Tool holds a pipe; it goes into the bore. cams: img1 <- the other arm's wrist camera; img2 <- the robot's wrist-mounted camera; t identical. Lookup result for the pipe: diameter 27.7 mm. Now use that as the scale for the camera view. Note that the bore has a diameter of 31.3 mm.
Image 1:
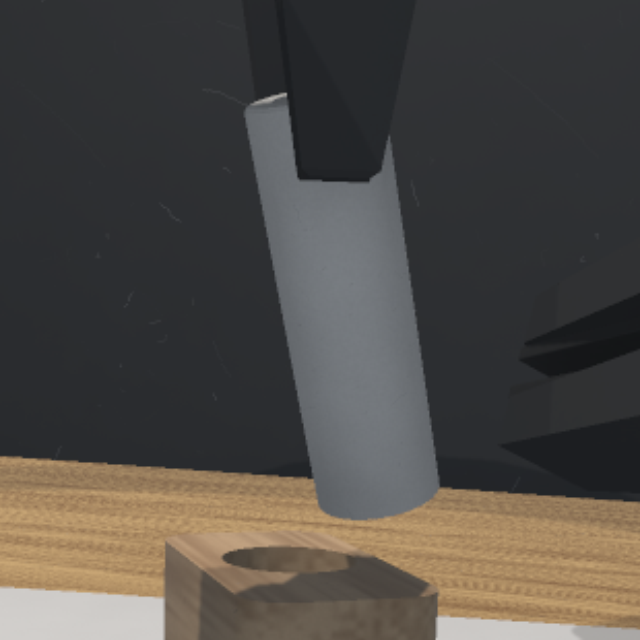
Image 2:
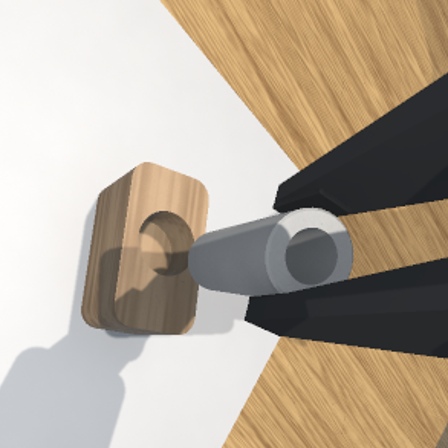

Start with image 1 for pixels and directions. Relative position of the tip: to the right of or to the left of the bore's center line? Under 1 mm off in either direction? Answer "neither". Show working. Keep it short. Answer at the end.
Tip at [378, 492], bore at [289, 558]
Gap along the axis ≈ 15.9 mm
Pushed straight in, it lands at [375, 561]
Its miss has a component of 85.7 px right
Scale that way ≈ 4.38 px/mm
Offset = 85.7 / 4.38 = 19.6 mm
Answer: Right
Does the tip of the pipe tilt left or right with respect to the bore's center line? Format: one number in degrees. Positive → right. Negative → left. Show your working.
Tip at [378, 492]
50 mm back along its center line: [342, 277]
If it were straight, that would be at [387, 267]
The difference has a component of 45.8 px left
At about 4.67 px/mm, that's 45.8 / 4.67 = 9.8 mm
Its rear end leans asin(9.8 / 50) = 11° that way, so its tip points right
Answer: +11
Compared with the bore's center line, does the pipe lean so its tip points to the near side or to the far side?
Far side
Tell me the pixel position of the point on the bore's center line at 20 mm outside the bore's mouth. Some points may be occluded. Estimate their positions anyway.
[292, 472]
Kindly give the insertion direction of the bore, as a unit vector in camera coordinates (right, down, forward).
[-0.03, 0.99, 0.17]
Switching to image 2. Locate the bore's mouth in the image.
[167, 243]
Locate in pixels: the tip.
[216, 261]
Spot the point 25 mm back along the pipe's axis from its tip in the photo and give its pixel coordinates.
[235, 260]
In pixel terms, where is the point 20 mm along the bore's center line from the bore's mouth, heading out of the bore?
[190, 235]
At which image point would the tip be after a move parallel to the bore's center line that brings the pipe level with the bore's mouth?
[197, 265]
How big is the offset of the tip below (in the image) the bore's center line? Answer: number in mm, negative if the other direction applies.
+14.2
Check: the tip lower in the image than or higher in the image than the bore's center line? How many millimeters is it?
14.2 mm lower
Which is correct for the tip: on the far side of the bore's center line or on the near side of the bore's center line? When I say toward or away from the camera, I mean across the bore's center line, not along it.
Far side
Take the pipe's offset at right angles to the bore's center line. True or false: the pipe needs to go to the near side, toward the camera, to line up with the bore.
True
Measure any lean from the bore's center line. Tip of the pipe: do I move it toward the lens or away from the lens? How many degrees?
Toward the lens, 19°
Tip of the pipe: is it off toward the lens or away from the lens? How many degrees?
Away from the lens, 19°
